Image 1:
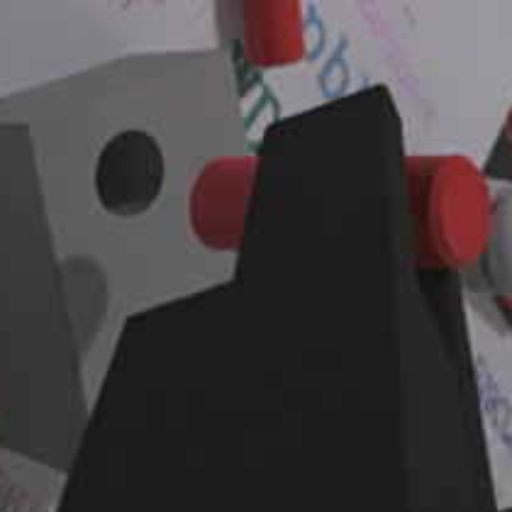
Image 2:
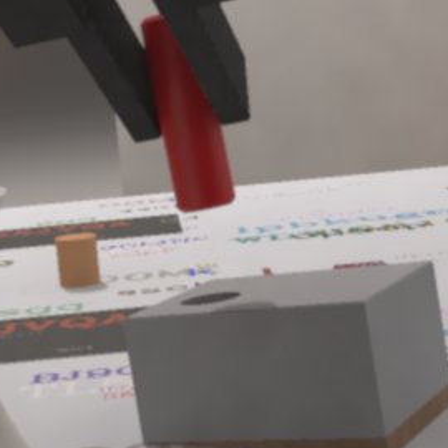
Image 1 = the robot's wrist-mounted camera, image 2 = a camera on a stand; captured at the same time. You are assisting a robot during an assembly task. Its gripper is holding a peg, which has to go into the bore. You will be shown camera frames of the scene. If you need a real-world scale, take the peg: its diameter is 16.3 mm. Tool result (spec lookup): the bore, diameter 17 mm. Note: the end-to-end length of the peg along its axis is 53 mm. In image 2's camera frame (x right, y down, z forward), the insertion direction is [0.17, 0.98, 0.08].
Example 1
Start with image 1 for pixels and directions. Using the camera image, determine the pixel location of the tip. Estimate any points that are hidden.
(218, 203)
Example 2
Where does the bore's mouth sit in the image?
(130, 173)
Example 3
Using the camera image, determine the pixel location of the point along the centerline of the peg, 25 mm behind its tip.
(322, 206)
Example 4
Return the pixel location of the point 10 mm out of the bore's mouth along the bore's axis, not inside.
(163, 175)
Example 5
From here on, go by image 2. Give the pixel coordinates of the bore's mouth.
(210, 298)
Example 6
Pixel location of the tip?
(207, 207)
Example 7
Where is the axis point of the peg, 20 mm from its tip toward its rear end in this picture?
(192, 135)
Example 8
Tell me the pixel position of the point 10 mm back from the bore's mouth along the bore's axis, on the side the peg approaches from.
(204, 262)
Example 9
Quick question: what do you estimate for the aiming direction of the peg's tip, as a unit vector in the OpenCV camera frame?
[0.20, 0.98, 0.06]
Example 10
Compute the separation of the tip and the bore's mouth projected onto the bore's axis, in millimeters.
25.0
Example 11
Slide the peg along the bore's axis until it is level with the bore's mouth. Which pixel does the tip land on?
(222, 298)
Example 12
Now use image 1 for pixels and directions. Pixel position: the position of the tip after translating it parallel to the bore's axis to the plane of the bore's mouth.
(131, 195)
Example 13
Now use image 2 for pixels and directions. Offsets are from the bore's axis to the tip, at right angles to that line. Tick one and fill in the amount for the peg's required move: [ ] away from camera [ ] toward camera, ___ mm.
Away from camera, 2.8 mm
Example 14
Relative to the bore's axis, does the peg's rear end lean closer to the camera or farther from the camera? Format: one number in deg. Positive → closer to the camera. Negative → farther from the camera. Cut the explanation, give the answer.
-1
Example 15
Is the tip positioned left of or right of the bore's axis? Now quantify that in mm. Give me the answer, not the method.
3.2 mm right
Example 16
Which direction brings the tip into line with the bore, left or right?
Left
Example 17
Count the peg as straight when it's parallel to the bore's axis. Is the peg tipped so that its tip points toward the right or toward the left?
Its tip points toward the right.
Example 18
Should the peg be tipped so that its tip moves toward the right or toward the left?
Its tip should move toward the left.
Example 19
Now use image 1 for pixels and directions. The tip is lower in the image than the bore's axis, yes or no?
Yes
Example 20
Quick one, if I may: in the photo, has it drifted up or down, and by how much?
Down, 4.1 mm
